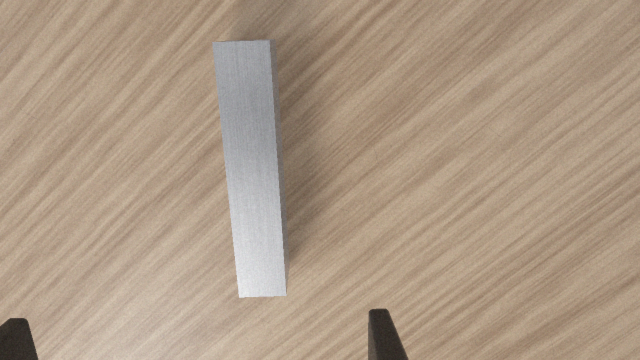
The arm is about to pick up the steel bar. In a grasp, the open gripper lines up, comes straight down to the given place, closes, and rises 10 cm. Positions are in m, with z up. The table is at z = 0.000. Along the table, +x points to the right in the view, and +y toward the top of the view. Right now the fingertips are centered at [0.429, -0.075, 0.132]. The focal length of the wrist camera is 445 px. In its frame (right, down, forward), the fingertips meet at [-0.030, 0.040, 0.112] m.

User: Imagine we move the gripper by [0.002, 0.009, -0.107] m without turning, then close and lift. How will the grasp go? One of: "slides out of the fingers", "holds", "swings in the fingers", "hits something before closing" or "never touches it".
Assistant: holds
